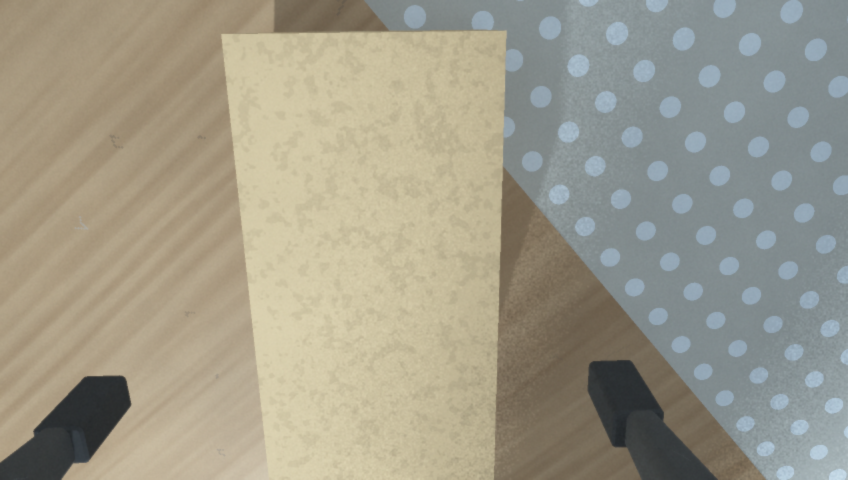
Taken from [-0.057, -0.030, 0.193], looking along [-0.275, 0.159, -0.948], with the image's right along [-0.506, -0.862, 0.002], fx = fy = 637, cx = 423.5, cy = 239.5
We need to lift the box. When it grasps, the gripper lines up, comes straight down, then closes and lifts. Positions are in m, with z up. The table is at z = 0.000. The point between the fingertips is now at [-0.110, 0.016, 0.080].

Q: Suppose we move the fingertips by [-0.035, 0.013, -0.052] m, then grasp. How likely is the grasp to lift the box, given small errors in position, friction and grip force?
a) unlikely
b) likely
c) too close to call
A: b

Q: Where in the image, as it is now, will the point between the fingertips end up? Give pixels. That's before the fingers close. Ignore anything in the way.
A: [399, 398]

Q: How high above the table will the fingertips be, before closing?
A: 0.027 m

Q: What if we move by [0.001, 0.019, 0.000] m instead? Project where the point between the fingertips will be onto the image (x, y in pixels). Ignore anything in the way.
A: [276, 421]

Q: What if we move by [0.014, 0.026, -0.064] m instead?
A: [279, 275]

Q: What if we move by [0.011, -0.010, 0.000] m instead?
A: [372, 318]

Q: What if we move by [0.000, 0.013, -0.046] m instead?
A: [333, 316]

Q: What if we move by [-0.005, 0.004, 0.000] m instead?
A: [353, 408]

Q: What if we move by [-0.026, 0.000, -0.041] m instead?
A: [422, 375]
